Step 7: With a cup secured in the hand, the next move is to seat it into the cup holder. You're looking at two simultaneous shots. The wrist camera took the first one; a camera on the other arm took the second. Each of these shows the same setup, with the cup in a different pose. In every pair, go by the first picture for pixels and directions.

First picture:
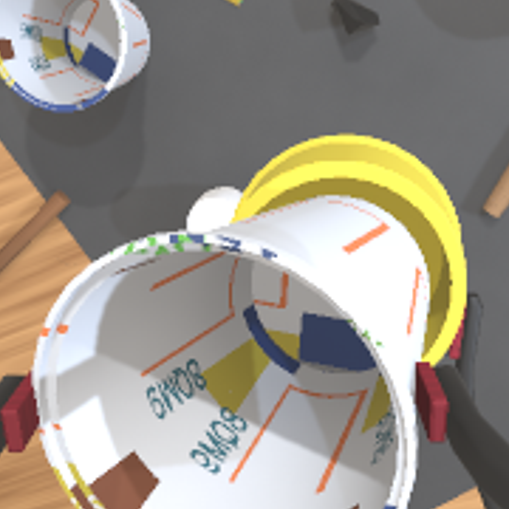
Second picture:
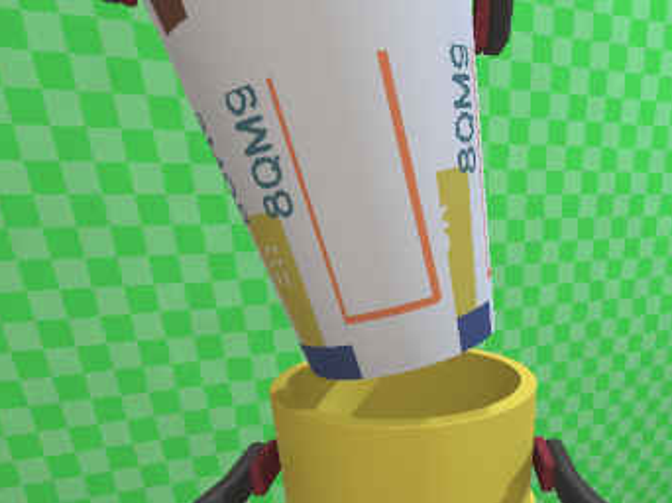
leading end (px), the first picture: [336, 290]

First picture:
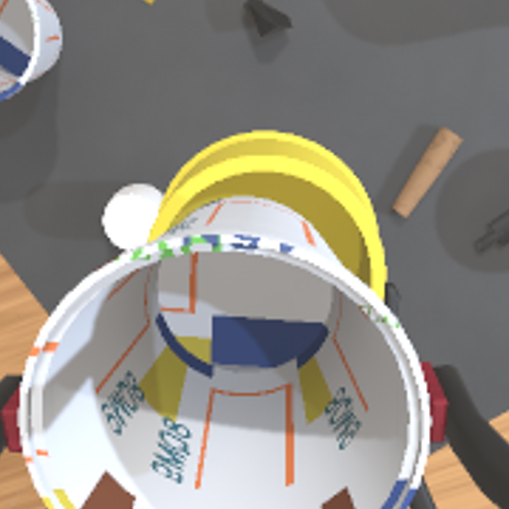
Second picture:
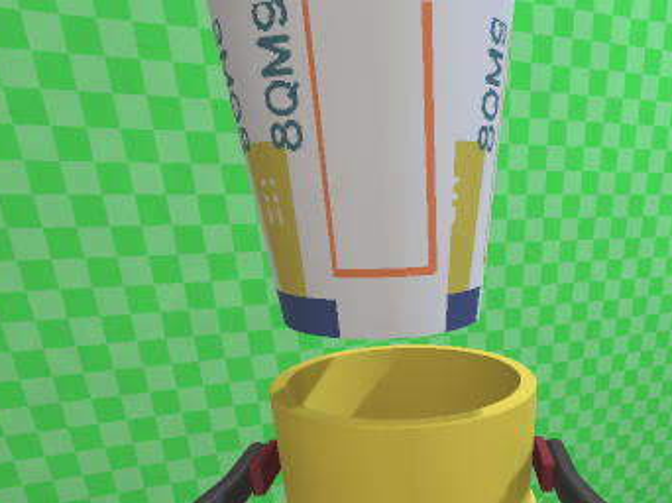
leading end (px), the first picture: [245, 289]

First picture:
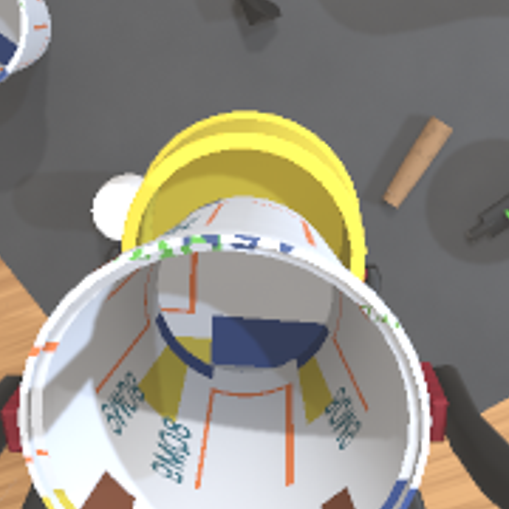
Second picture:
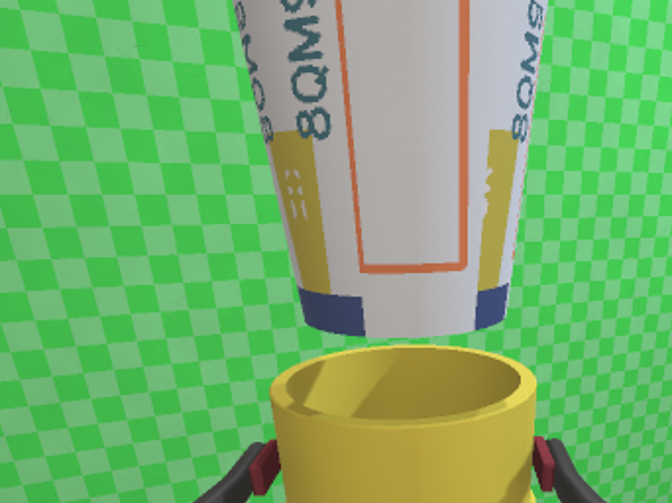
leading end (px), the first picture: [245, 290]

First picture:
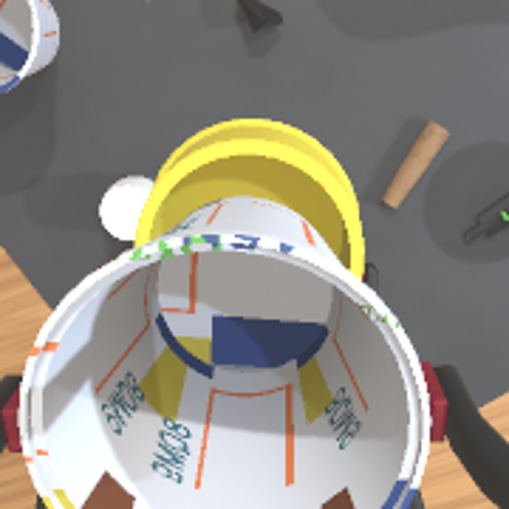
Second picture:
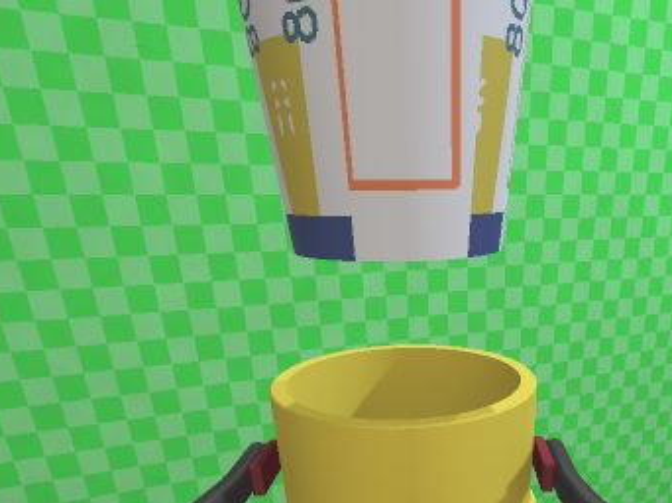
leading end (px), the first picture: [245, 290]

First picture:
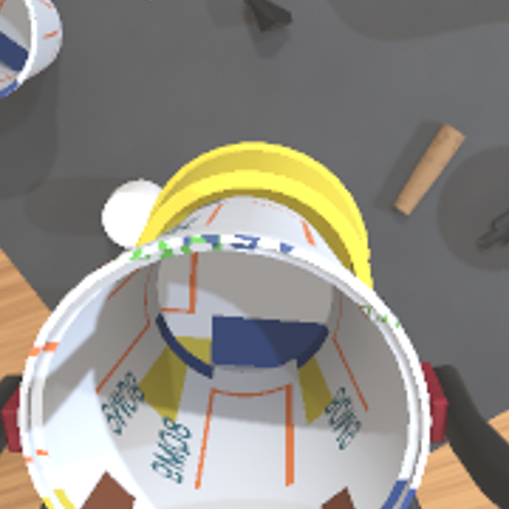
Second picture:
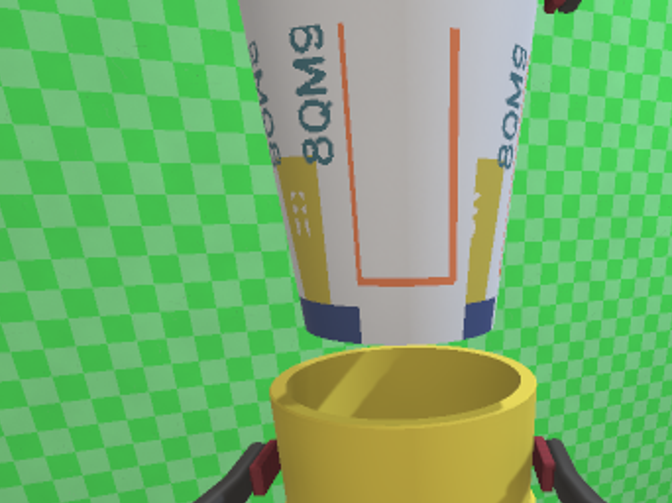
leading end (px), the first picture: [245, 290]
